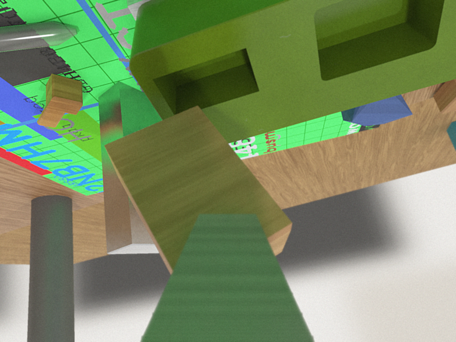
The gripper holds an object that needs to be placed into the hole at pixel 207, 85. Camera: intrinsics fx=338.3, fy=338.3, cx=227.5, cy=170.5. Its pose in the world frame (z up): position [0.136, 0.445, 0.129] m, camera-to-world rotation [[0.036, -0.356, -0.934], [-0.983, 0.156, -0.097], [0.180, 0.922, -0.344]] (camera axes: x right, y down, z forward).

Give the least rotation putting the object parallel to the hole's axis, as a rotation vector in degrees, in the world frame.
[-26, 5, 8]
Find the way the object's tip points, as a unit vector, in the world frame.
[-0.20, 0.37, -0.91]
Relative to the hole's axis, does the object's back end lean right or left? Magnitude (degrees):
right, 28°
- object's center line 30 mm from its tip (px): (197, 203)
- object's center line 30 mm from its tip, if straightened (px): (151, 212)
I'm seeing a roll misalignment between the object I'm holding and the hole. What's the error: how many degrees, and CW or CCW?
18° CW
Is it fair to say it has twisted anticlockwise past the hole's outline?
No
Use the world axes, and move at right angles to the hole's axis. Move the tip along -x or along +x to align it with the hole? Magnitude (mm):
+x, 8.6 mm
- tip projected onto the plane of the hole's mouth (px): (157, 107)
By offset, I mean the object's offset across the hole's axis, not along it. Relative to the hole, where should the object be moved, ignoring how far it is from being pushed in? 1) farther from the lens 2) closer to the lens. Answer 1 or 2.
2
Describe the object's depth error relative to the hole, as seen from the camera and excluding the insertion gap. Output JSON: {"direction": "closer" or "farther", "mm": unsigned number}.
{"direction": "farther", "mm": 10.7}
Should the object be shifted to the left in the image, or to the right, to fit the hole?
It should be shifted to the right.
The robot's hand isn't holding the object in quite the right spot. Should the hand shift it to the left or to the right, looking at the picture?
It should shift it to the right.
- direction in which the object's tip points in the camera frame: [-0.54, -0.70, 0.47]
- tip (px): (155, 139)
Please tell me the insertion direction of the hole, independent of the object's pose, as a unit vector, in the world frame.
[-0.30, -0.10, -0.95]
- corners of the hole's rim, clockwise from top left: (152, 79), (246, 47), (259, 91), (175, 117)
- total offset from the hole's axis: 21.5 mm
